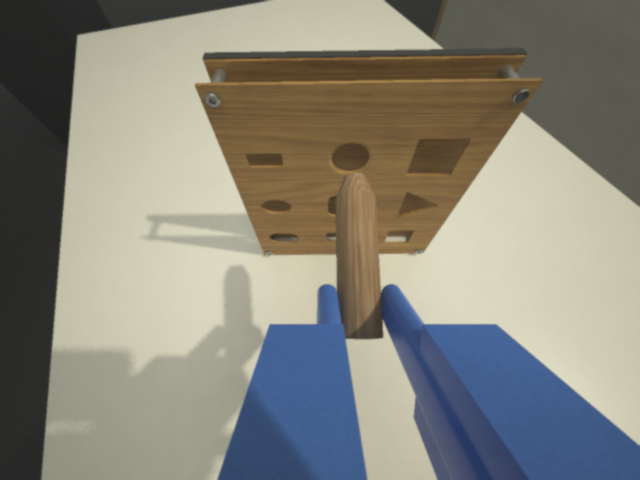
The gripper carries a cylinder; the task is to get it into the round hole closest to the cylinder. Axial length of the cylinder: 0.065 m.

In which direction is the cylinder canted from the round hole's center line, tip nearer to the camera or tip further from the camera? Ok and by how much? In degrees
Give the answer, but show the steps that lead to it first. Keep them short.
If it were straight, the cylinder would be seen about 48° from end-on
It's seen about 63° from end-on
Its tail end leans 63 - 48 = 15° further from the camera, so its tip points nearer to the camera
Answer: nearer, 15°
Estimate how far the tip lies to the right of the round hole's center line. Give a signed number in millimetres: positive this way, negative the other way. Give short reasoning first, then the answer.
Tip at (354, 178), round hole at (350, 159)
Gap along the axis ≈ 23.3 mm
Pushed straight in, it lands at (351, 141)
Its miss has a component of 2.4 px to the right
Scale that way ≈ 2.04 px/mm
Offset = 2.4 / 2.04 = 1.2 mm
Answer: 1.2
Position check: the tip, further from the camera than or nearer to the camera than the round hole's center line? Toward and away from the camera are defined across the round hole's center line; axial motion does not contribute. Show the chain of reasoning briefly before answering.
Tip at (354, 178), round hole at (350, 159)
Gap along the axis ≈ 23.3 mm
Pushed straight in, it lands at (351, 141)
Its miss has a component of 18.1 px nearer to the camera
Scale that way ≈ 1.56 px/mm
Offset = 18.1 / 1.56 = 11.6 mm
Answer: nearer
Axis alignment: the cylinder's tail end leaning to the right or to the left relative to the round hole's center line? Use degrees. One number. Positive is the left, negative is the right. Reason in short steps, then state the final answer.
Tip at (354, 178)
50 mm back along its center line: (358, 295)
If it were straight, that would be at (364, 287)
The difference has a component of 7.0 px to the left
At about 2.76 px/mm, that's 7.0 / 2.76 = 2.5 mm
Its tail end leans asin(2.5 / 50) = 3° that way, so its tip points to the right
Answer: 3
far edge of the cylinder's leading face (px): (355, 182)
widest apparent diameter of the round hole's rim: 38 px
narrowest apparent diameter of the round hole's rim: 28 px
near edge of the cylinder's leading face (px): (354, 172)
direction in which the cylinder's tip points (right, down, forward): [0.00, -0.97, 0.25]
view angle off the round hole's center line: 44°
